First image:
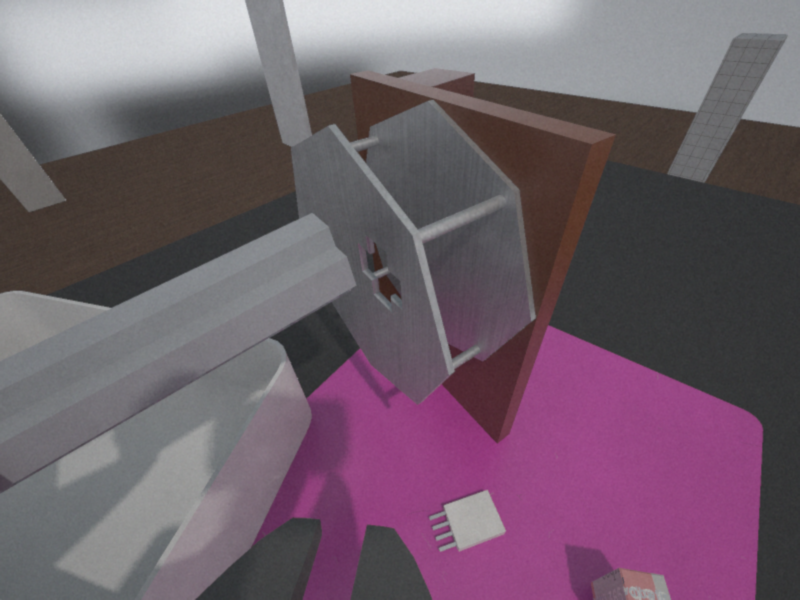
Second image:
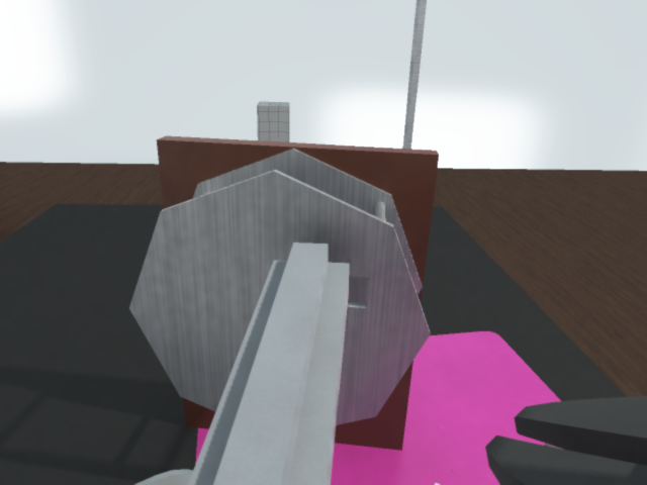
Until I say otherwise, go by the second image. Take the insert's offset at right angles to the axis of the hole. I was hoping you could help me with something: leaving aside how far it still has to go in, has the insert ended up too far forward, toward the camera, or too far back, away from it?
forward

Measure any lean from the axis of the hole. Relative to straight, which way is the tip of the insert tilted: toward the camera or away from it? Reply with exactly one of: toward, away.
toward

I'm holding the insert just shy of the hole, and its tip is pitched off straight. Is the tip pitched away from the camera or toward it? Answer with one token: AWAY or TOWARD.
TOWARD

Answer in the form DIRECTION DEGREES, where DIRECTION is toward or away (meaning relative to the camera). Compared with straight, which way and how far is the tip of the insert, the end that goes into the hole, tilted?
toward 6

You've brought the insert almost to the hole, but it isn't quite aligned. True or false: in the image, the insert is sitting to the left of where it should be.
True

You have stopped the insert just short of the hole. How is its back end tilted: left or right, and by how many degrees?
Right, 2°

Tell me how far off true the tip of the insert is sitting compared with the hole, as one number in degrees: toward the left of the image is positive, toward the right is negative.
2°

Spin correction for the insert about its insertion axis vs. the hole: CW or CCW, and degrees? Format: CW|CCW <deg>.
CW 2

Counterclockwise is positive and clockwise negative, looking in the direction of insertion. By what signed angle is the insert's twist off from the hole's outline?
+2°

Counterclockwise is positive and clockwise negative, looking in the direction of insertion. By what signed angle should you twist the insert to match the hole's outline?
-2°
